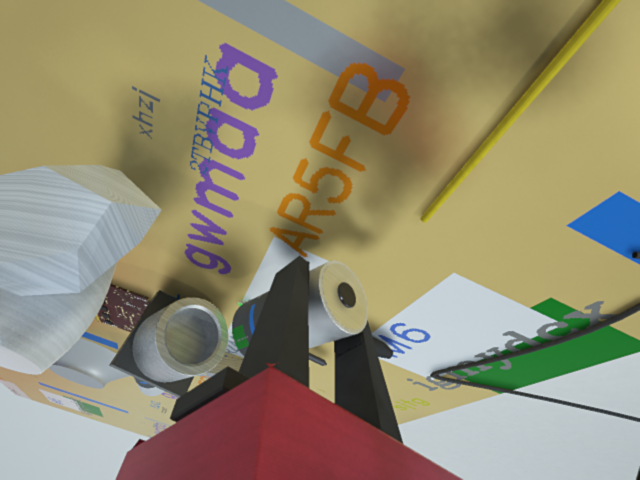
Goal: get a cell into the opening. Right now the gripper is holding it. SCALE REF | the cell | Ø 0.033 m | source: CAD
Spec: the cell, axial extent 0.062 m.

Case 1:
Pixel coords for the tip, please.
[257, 330]
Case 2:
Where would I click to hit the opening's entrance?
[194, 334]
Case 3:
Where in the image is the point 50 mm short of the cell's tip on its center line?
[326, 303]
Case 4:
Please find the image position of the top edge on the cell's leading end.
[247, 301]
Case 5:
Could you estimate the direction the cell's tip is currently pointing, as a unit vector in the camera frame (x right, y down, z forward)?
[-0.73, 0.40, 0.56]
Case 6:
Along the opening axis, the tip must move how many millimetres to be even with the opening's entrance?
57 mm
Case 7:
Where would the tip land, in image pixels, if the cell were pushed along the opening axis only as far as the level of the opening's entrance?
[204, 349]
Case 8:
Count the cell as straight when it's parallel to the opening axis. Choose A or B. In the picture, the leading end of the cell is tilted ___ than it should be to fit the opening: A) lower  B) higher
A
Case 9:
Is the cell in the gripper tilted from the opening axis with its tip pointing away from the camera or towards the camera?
Towards
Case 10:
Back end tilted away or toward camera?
away
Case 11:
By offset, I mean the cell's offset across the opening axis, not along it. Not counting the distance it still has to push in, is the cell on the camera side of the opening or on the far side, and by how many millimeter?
On the far side, 3 mm.
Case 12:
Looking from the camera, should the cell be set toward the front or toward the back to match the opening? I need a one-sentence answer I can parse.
It should be set toward the front.
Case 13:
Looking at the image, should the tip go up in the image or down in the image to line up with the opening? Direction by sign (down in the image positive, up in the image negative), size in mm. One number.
-11
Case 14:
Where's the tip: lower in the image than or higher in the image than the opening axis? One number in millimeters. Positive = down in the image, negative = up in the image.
11
